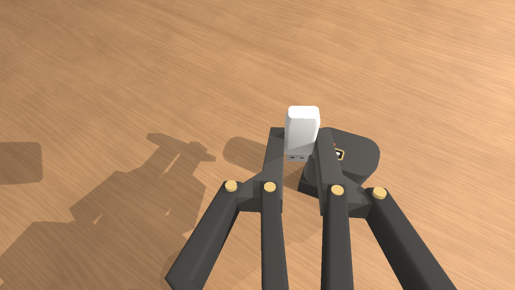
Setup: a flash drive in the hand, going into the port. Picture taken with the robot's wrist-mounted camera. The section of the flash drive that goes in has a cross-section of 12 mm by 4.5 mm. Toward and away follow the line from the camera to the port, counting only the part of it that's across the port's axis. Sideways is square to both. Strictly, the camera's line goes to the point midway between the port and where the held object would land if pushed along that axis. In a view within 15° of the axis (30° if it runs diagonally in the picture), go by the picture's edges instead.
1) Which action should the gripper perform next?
Roll the flash drive 18° clockwise, as seen from its top. Move the flash drive 18.1 mm right and 11.2 mm to the far side. Then guide it straight in.

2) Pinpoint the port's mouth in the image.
(331,152)

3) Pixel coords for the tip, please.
(296,158)

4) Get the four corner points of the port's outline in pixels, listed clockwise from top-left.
(322,145), (343,151), (340,159), (320,152)

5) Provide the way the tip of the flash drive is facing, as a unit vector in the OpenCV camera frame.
[0.08, 0.44, 0.89]

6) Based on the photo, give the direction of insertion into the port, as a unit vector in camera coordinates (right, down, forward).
[0.08, 0.44, 0.89]

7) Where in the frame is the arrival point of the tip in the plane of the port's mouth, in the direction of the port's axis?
(296,159)
